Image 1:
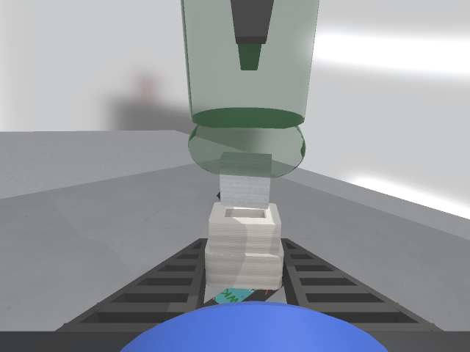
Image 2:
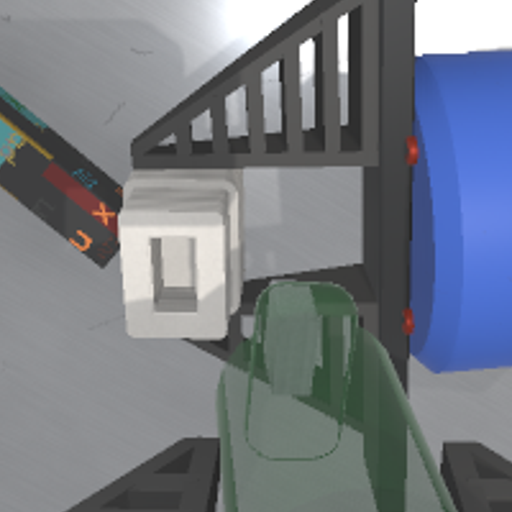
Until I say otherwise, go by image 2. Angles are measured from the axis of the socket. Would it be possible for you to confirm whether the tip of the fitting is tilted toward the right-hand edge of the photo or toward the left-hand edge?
It is tilted toward the left-hand edge.

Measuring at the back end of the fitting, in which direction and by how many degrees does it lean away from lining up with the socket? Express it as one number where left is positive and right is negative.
-8.7°

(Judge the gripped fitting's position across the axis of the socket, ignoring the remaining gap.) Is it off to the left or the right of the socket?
right

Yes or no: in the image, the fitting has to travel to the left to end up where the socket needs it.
Yes

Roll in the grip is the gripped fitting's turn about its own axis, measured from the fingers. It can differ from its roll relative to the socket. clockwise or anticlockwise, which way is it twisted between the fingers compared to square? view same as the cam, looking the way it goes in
clockwise

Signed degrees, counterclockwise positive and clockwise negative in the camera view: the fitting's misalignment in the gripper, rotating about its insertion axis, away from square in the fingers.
-5.6°

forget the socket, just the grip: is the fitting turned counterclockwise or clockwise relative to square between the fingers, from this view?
clockwise

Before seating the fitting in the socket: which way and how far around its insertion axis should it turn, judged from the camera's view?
counterclockwise 5.6°
